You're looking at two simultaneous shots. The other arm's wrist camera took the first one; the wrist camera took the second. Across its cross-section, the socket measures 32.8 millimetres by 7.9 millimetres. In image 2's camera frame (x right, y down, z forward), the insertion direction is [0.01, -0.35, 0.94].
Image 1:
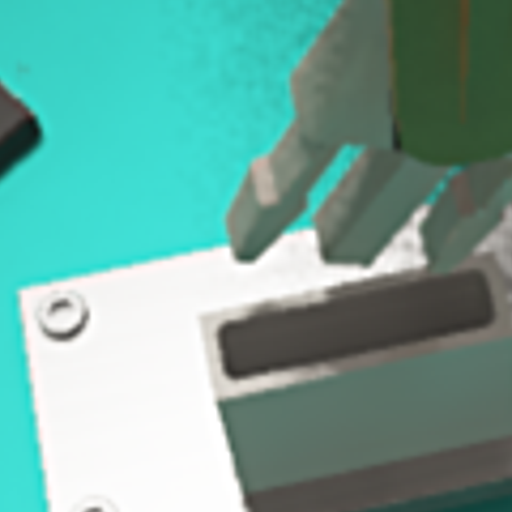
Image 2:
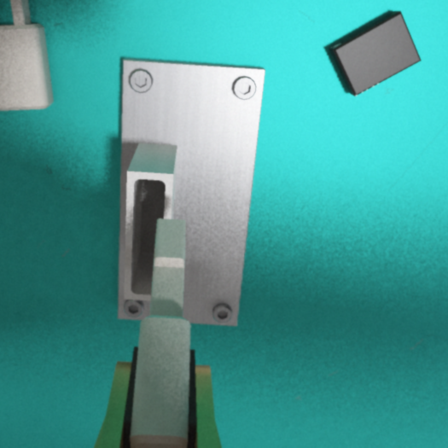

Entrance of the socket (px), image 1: [355, 324]
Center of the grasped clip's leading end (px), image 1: [339, 244]
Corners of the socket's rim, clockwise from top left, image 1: [213, 323], [484, 266], [499, 324], [224, 383]
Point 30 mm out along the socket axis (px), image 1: [337, 203]
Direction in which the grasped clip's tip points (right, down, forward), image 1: [-0.43, 0.56, 0.70]
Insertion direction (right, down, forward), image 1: [0.05, 0.51, 0.86]
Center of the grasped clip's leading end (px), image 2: [169, 255]
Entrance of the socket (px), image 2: [147, 239]
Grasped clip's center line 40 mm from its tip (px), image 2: [160, 422]
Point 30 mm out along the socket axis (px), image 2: [135, 298]
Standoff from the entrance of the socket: 8.7 mm
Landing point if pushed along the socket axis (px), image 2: [171, 240]
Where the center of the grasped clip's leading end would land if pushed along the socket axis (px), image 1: [344, 278]
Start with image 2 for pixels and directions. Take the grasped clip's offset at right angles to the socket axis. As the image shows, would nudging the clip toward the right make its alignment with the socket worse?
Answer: Yes
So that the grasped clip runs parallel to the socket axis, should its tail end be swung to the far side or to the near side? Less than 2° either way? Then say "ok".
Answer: Near side
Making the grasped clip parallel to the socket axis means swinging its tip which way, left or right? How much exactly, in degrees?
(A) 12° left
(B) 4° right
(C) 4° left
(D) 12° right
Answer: B
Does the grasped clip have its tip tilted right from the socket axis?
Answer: No
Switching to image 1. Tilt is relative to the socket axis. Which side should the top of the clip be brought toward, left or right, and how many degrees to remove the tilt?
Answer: Left, 29°
